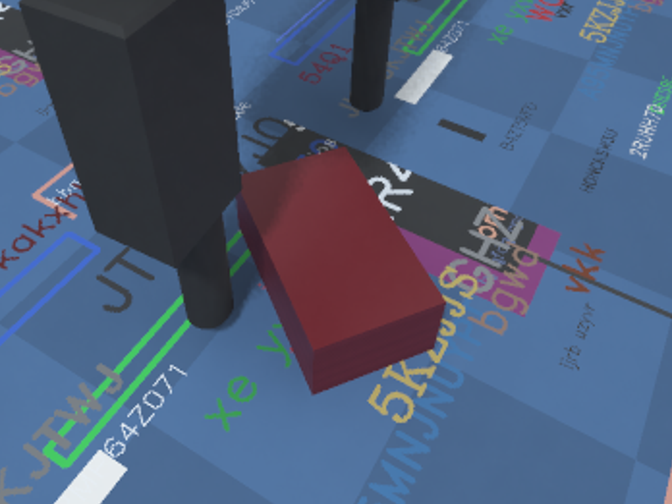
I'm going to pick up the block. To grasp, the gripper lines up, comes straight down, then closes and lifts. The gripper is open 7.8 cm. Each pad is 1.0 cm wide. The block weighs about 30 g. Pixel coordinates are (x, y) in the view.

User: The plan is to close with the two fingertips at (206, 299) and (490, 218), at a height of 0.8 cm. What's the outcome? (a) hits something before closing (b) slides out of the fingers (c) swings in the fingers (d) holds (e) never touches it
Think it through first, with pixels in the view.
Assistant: Way in: clear.
The fingers overlap it by 1.2 cm from their tips.
Width at the pads: 3.1 cm
Once gripped, the pads press on it head-on.
Weight: about 30 g
Center of mass: (330, 259), 0.0 cm horizontally from the middle of where it's gripped
The pads can hold that.
Answer: d
